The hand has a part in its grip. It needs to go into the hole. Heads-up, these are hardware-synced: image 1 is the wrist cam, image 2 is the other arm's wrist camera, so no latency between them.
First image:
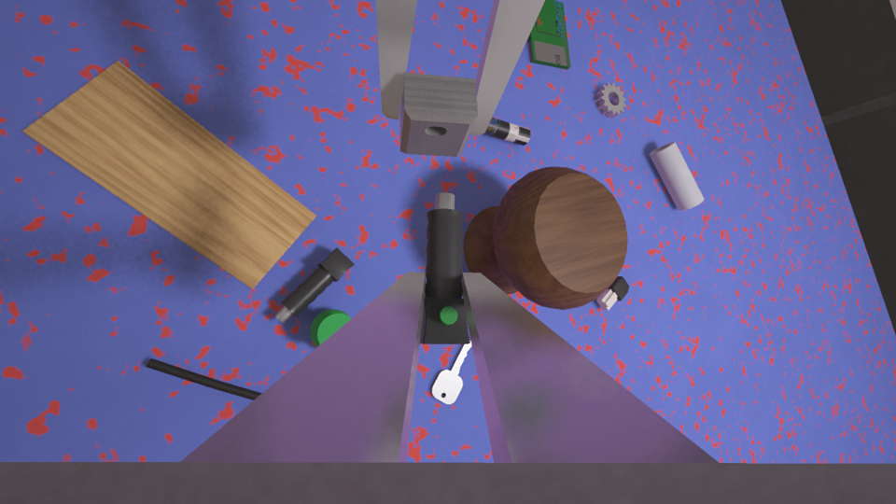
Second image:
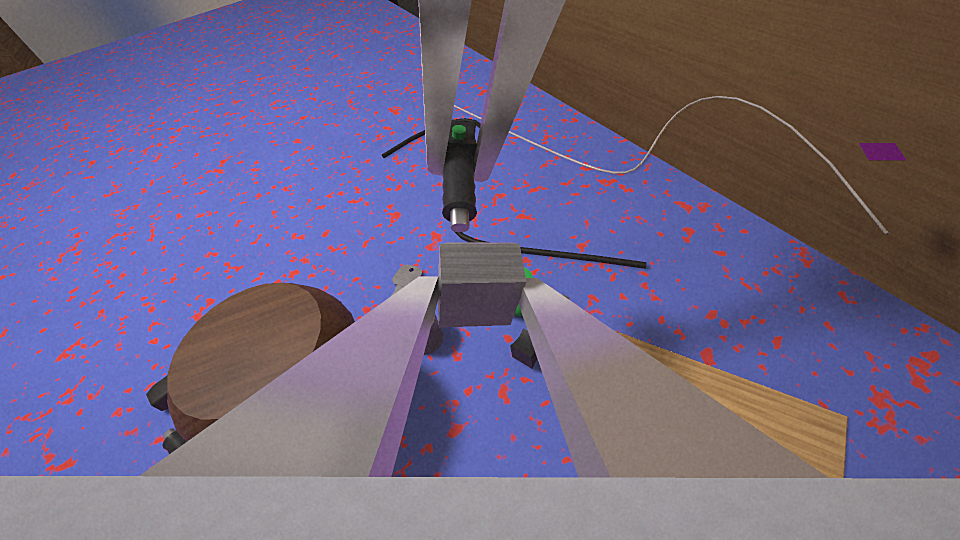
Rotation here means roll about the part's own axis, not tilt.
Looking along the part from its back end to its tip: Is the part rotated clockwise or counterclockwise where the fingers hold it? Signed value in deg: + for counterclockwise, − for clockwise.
-8
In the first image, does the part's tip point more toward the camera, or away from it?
Away
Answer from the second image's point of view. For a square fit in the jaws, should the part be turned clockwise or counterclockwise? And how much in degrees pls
8° clockwise
